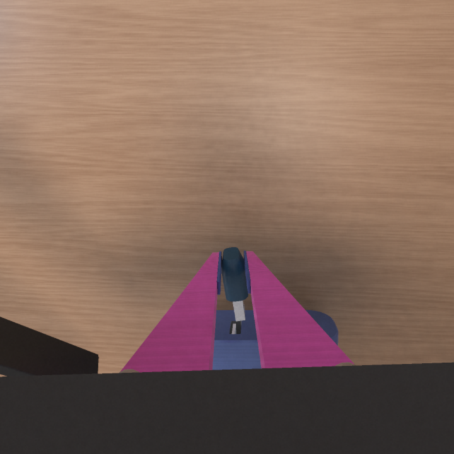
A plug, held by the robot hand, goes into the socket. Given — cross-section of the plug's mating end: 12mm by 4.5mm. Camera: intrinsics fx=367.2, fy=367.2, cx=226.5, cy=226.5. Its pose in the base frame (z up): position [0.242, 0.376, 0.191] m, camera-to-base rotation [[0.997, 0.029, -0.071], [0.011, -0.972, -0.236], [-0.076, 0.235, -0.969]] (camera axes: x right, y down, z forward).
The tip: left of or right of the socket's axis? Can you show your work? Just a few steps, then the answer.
Tip at [240, 313], socket at [235, 327]
Gap along the axis ≈ 9.3 mm
Pushed straight in, it lands at [240, 331]
Its miss has a component of 5.0 px right
Scale that way ≈ 2.13 px/mm
Offset = 5.0 / 2.13 = 2.3 mm
Answer: Right

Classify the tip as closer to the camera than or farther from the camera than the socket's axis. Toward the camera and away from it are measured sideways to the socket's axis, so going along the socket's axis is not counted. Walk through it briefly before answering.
Tip at [240, 313], socket at [235, 327]
Gap along the axis ≈ 9.3 mm
Pushed straight in, it lands at [240, 331]
Its miss has a component of 4.5 px closer to the camera
Scale that way ≈ 1.07 px/mm
Offset = 4.5 / 1.07 = 4.2 mm
Answer: Closer

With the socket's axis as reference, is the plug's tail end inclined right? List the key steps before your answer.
Tip at [240, 313]
30 mm back along its center line: [231, 254]
If it were straight, that would be at [238, 250]
The difference has a component of 7.0 px left
At about 2.3 px/mm, that's 7.0 / 2.3 = 3.0 mm
Its tail end leans asin(3.0 / 30) = 6° that way, so its tip points right
Answer: No

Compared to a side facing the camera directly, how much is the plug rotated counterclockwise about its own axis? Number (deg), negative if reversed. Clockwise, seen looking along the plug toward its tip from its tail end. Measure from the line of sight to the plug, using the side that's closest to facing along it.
-3

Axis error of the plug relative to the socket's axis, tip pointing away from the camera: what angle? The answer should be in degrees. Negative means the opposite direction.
8

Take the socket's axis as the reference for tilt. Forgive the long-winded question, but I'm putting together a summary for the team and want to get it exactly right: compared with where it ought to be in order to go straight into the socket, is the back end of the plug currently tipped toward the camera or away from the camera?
Toward

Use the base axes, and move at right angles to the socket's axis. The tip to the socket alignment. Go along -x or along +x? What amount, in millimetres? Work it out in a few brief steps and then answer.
Move right ≈ -2.4 mm, along [1.00, 0.05, -0.06]
Move farther from the camera ≈ 4.2 mm, along [-0.06, 0.00, -1.00]
x: -2.4 × 1.0 + 4.2 × -0.06 = -2.7 mm
Answer: 2.7 mm -x

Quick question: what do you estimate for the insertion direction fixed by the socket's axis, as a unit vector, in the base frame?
[0.05, -1.00, 0.00]

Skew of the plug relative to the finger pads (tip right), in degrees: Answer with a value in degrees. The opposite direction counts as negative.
6
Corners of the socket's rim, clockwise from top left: [231, 320], [241, 320], [240, 334], [229, 334]
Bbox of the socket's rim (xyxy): [229, 320, 241, 334]
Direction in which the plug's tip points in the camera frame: [0.14, 0.92, 0.36]
